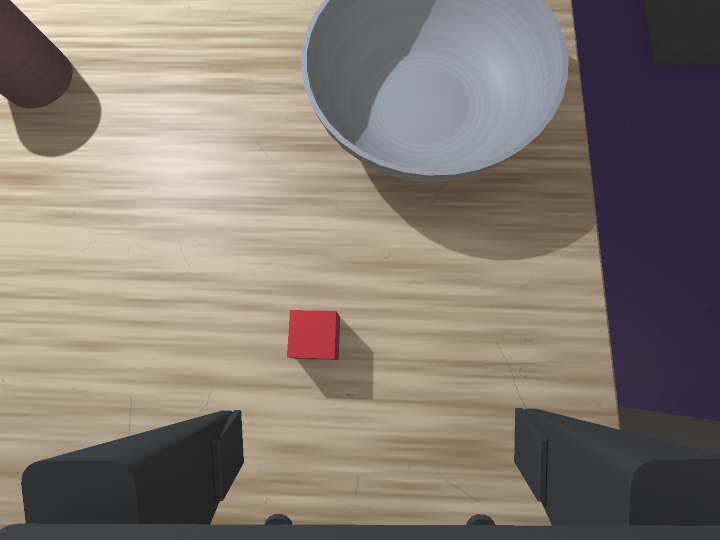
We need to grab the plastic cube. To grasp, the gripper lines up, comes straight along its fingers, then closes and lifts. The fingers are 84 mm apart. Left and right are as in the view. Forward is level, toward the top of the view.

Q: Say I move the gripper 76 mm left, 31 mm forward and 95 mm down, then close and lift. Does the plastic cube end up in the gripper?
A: No

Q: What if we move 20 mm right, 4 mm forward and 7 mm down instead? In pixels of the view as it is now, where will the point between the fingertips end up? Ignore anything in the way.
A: (438, 419)

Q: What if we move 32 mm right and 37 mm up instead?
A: (523, 462)

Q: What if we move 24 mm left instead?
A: (300, 435)

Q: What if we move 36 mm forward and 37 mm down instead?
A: (375, 329)
